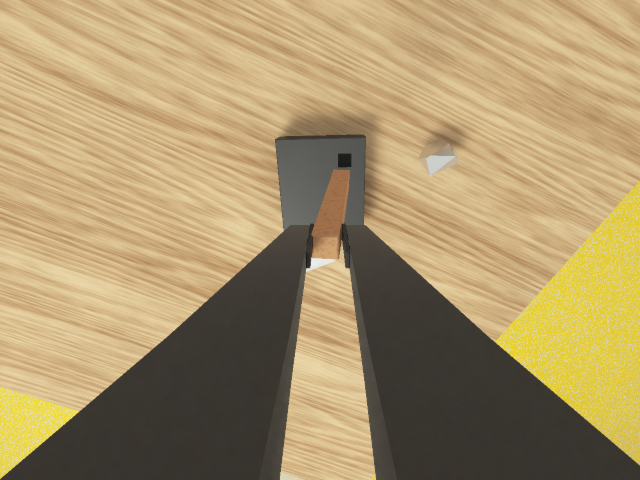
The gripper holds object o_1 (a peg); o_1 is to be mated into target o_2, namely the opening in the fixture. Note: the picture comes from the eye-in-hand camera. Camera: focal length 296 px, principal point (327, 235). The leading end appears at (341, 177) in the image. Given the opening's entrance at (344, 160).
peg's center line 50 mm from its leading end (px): (332, 217)
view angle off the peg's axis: 16 deg
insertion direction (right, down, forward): [0.04, -0.40, 0.91]
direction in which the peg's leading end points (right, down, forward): [0.10, -0.45, 0.89]
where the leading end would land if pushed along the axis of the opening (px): (341, 159)
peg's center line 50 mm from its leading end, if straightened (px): (341, 210)
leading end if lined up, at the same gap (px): (345, 178)
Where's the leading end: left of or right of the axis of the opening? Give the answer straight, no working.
left
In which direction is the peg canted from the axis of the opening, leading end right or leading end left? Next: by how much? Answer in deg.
right, 4 deg
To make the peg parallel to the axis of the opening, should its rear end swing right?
yes
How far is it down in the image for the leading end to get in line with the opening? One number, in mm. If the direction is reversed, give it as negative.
0
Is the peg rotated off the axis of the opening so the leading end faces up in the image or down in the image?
up
